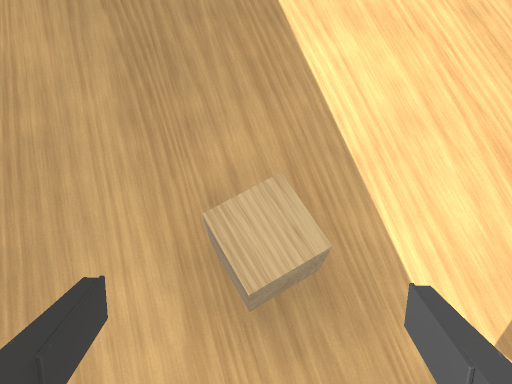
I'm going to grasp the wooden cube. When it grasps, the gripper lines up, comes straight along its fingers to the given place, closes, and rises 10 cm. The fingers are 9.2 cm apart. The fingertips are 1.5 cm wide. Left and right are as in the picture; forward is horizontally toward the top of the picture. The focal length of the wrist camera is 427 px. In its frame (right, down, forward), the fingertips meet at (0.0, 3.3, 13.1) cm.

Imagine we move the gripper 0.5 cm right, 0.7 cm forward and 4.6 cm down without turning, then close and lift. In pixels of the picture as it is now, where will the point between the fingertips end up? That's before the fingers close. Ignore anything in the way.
(268, 304)

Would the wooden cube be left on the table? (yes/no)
yes
